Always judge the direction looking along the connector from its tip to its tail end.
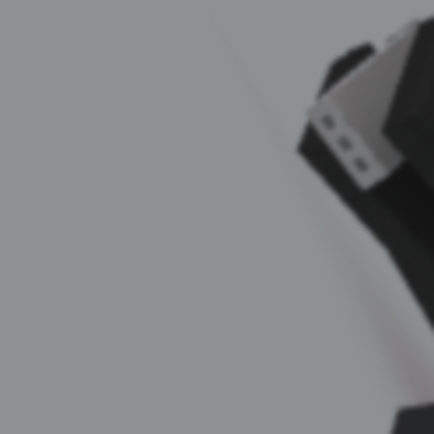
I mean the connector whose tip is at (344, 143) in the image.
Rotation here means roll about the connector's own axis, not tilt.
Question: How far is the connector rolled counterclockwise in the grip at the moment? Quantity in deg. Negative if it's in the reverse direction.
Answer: 12
